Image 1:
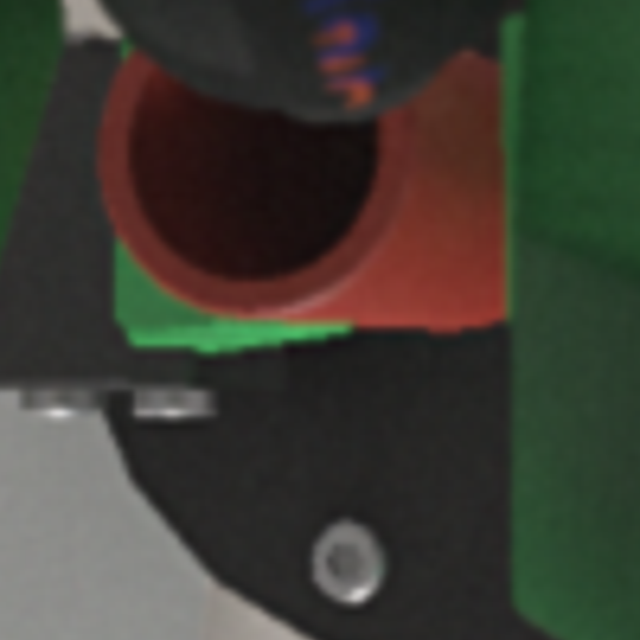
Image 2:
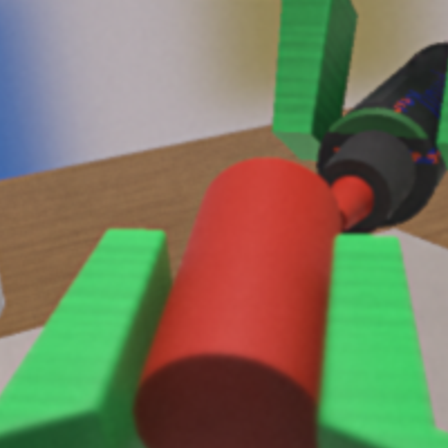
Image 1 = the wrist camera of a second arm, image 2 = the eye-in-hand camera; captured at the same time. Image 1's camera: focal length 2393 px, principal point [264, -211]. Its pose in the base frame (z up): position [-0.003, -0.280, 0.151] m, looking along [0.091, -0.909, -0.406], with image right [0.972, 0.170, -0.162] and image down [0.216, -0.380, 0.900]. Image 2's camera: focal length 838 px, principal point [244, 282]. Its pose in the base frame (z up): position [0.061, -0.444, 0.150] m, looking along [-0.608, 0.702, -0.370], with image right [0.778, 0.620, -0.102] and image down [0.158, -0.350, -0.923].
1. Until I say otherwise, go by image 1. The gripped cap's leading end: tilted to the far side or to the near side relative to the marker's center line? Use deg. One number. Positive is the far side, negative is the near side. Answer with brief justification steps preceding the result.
Leading end at [251, 144]
20 mm back along its center line: [394, 177]
If it were straight, that would be at [301, 255]
The difference has a component of 36.7 px to the far side
At about 19.43 px/mm, that's 36.7 / 19.43 = 1.9 mm
Its tail end leans asin(1.9 / 20) = 5° that way, so its leading end points to the near side
Answer: -5

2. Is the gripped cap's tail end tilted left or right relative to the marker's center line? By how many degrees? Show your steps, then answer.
Leading end at [251, 144]
20 mm back along its center line: [394, 177]
If it were straight, that would be at [301, 255]
The difference has a component of 113.7 px right
At about 19.84 px/mm, that's 113.7 / 19.84 = 5.7 mm
Its tail end leans asin(5.7 / 20) = 17° that way, so its leading end points left
Answer: right, 17 degrees
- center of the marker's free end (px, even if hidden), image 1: [356, 63]
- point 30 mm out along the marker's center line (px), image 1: [406, 243]
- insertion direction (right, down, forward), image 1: [-0.12, -0.41, -0.90]
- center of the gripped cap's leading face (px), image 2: [270, 219]
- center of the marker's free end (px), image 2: [332, 220]
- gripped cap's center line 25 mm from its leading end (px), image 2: [236, 383]
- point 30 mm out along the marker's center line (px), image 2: [226, 346]
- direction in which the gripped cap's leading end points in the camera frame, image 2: [0.13, -0.59, 0.80]
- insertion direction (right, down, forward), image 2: [0.37, -0.39, 0.84]
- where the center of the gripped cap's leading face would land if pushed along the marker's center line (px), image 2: [289, 200]
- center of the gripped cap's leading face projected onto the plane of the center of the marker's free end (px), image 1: [232, 101]

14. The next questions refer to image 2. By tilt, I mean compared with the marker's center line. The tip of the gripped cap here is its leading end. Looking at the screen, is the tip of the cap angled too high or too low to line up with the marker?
Too high

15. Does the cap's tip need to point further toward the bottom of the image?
Yes

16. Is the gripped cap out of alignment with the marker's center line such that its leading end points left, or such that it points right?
left

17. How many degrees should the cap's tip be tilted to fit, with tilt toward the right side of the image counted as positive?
13°
